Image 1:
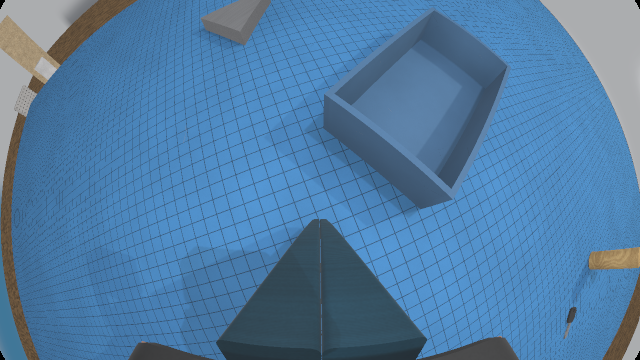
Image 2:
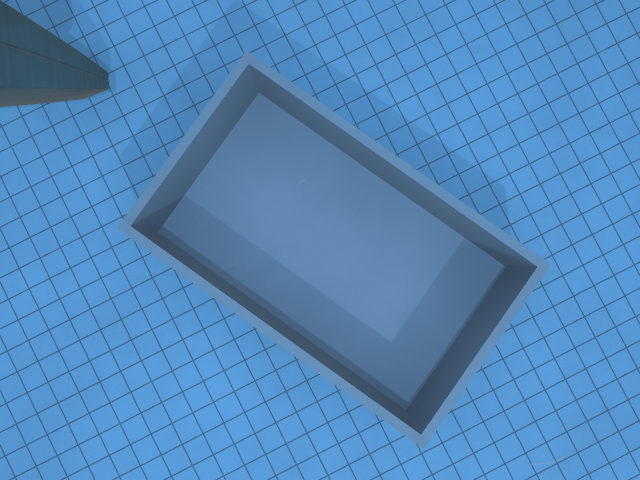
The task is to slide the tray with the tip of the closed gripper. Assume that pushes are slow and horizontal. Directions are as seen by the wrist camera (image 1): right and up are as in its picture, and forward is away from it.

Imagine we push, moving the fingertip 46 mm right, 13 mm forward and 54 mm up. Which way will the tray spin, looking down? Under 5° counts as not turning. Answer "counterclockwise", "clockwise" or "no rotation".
no rotation

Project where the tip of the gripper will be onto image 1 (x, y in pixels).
(388, 146)

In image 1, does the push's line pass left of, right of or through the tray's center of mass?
Through it

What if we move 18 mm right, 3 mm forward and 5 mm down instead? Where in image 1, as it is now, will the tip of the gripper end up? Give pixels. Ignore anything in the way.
(349, 237)

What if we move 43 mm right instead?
(389, 230)

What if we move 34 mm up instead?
(319, 174)
